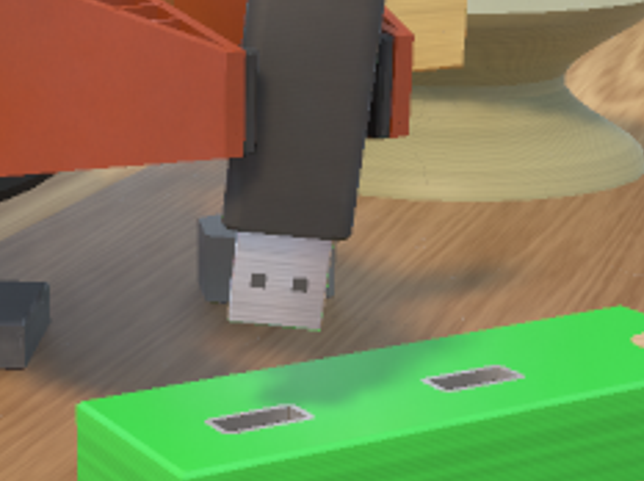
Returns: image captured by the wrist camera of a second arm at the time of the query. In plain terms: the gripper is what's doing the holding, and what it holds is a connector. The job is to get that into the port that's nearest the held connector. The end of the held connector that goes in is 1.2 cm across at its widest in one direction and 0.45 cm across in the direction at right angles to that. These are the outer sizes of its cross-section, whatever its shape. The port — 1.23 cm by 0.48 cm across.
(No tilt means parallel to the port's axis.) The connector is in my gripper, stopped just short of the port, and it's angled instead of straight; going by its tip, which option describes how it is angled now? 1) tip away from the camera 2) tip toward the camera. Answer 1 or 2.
2
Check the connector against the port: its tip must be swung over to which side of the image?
Right
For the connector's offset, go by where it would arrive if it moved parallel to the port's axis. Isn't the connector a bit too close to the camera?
Yes
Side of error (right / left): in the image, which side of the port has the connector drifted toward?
Right
